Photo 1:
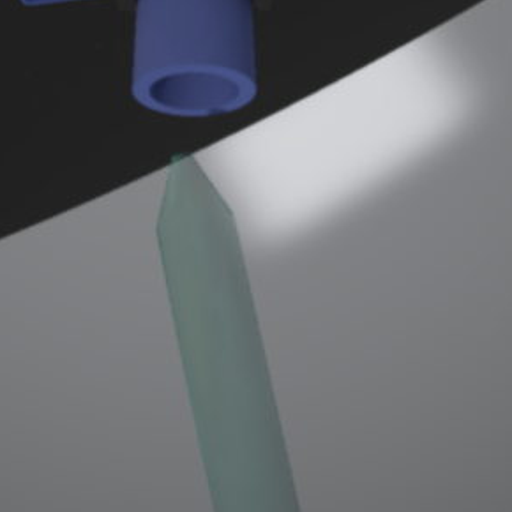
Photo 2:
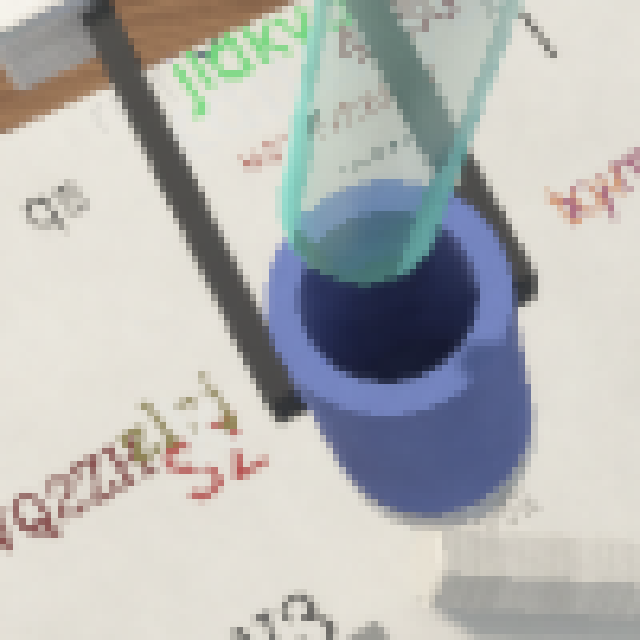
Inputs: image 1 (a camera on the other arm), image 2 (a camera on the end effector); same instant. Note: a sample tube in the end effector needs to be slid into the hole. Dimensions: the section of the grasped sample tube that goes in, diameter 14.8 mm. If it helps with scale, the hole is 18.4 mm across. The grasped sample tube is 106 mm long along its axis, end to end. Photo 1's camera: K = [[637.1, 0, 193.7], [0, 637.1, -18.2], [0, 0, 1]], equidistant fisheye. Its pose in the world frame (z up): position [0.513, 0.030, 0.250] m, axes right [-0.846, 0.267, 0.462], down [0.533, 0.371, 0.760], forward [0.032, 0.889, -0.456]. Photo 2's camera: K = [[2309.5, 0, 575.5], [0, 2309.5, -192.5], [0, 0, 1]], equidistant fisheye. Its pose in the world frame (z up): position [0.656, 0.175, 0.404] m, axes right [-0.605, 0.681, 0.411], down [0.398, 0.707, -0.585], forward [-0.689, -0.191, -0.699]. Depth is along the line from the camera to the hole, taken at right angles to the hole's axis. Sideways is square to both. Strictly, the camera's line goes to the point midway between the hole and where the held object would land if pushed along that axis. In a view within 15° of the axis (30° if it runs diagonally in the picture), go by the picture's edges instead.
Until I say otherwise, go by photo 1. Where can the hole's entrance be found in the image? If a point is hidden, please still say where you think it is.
(194, 92)
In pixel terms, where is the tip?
(181, 155)
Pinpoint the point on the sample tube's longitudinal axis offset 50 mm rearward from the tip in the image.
(234, 411)
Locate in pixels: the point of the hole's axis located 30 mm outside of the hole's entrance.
(194, 237)
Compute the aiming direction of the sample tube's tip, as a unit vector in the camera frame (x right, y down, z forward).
[-0.19, -0.85, 0.49]
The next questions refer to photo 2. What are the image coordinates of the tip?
(346, 254)
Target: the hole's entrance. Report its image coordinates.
(388, 295)
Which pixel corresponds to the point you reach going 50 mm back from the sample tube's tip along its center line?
(406, 37)
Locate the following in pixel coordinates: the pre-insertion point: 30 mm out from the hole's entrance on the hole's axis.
(354, 195)
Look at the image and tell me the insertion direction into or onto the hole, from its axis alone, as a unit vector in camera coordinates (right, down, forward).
[0.03, 0.49, 0.87]
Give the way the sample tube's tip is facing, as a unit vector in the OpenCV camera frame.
[-0.18, 0.50, 0.85]
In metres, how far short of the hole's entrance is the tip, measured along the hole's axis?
0.0141 m
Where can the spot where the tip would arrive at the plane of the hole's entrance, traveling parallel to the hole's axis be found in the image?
(362, 298)
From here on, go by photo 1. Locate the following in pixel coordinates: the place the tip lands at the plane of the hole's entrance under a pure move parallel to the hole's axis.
(182, 90)
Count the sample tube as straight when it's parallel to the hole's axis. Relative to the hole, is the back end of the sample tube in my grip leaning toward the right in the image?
Yes
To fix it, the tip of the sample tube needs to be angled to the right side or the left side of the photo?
It needs to be angled to the right side.
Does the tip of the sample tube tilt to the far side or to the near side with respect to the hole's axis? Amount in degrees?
Near side, 4°
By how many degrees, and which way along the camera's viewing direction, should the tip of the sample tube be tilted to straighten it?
4° away from the camera
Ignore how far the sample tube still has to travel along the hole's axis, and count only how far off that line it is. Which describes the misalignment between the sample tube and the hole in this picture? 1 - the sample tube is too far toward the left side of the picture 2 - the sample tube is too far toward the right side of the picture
1
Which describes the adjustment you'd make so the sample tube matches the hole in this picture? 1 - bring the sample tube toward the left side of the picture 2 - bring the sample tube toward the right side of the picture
2
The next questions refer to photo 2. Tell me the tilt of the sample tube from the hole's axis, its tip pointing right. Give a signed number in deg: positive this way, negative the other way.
-12
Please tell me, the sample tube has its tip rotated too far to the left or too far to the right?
Too far to the left.
